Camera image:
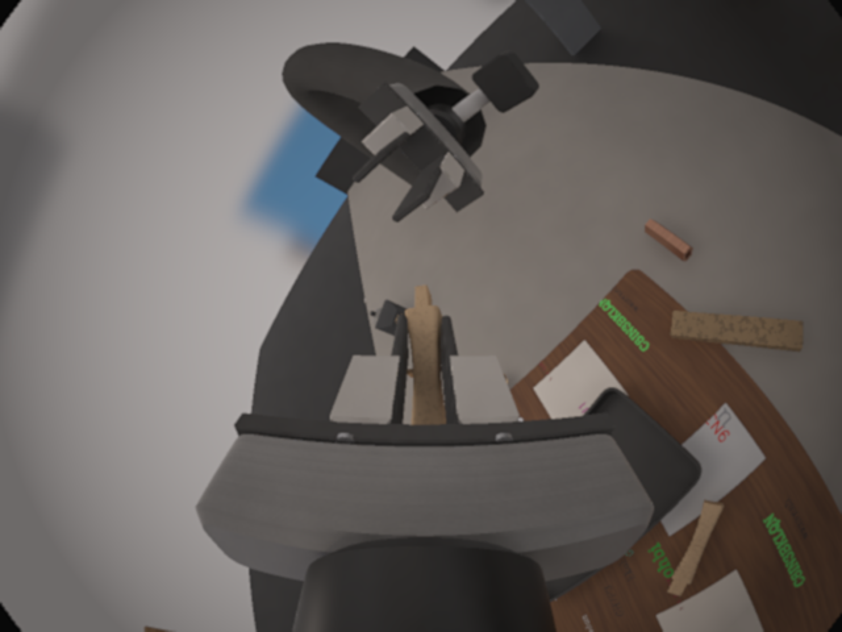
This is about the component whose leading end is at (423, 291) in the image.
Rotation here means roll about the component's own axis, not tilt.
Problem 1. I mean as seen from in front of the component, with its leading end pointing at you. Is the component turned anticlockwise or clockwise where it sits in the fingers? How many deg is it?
12° clockwise

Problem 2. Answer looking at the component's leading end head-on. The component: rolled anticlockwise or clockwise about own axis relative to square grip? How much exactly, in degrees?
12° clockwise
